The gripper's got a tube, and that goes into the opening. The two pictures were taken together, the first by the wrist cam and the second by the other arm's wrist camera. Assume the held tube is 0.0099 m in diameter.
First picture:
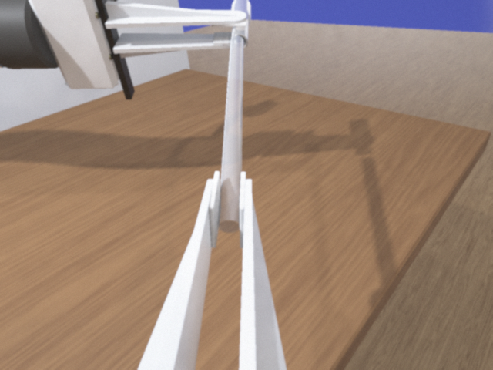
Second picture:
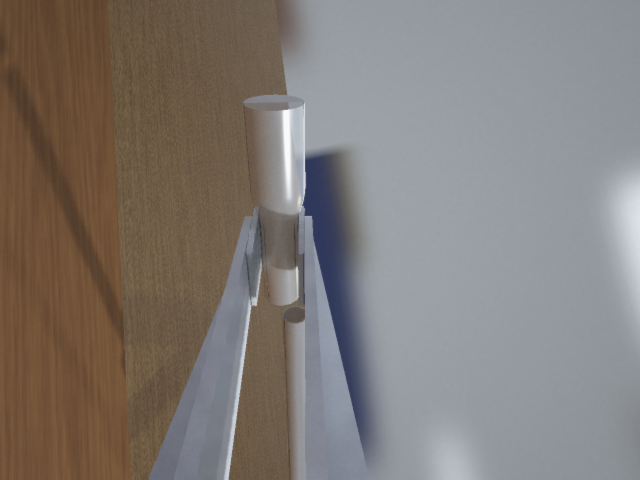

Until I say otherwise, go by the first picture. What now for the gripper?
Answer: Move the tube 1.9 mm right and 4.6 mm away from the camera. Then push it straight in.
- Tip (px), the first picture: (237, 41)
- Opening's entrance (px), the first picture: (239, 42)
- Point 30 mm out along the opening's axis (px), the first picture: (238, 61)
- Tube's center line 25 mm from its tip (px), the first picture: (236, 58)
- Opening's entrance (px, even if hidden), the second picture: (282, 294)
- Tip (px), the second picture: (295, 314)
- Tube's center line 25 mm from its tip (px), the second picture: (295, 359)
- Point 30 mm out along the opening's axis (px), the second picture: (284, 350)
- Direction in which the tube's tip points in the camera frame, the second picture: [0.02, -0.85, -0.53]
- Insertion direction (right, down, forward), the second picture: [0.01, -0.85, -0.52]
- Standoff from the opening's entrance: 8.8 mm
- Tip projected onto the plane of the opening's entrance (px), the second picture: (294, 296)
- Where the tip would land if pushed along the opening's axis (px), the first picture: (237, 36)
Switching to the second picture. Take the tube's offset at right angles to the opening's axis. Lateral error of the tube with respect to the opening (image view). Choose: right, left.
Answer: Right
